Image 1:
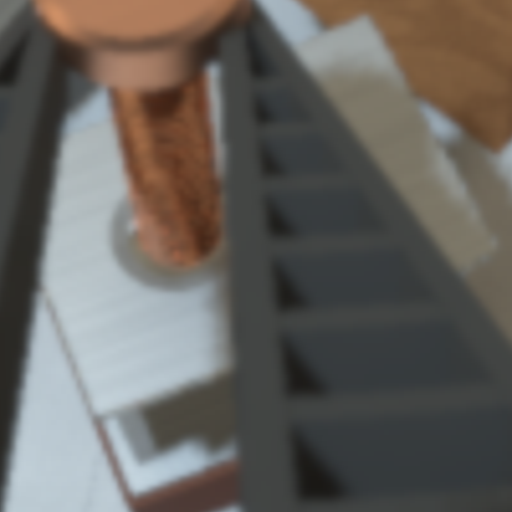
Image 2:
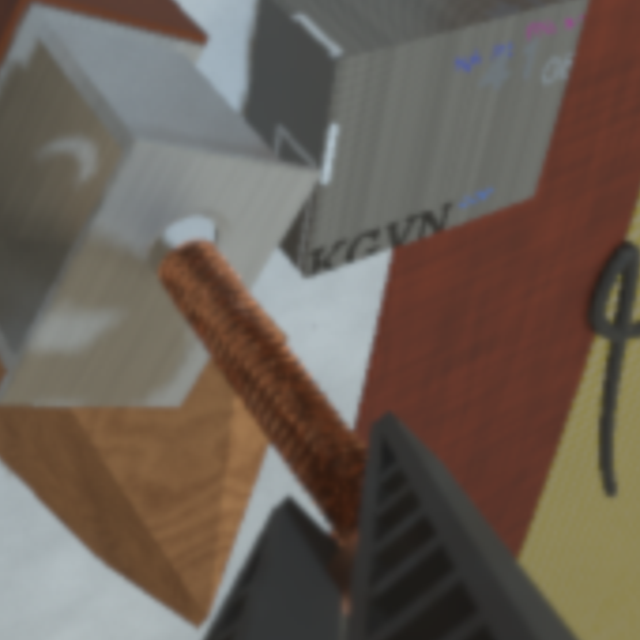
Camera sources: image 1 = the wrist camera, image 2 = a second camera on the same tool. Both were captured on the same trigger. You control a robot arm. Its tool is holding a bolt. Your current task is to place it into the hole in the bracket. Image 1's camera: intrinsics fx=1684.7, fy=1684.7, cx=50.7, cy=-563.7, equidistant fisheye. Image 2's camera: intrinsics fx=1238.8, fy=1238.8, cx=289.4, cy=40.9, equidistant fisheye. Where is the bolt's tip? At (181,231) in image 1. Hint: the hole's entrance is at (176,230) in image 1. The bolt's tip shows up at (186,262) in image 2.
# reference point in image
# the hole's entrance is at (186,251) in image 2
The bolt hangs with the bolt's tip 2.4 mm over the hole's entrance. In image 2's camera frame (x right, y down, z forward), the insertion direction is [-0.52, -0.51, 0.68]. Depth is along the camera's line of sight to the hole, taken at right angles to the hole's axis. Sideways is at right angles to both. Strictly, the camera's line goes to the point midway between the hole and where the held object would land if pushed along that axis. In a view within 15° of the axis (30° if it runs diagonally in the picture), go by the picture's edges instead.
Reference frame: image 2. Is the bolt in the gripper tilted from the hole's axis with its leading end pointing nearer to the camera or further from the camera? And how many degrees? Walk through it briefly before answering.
If it were straight, the bolt would be seen about 51° from end-on
It's seen about 53° from end-on
Its tail end leans 53 - 51 = 2° further from the camera, so its leading end points nearer to the camera
So: Nearer, 2 degrees
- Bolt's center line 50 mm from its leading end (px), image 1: (147,17)
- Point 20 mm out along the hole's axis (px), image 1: (158,161)
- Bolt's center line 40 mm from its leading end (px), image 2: (330,463)
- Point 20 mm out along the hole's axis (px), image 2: (254,340)
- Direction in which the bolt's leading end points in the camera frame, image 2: [-0.51, -0.54, 0.67]
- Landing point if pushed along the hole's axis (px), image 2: (178,252)
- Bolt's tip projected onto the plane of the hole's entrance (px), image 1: (183,239)
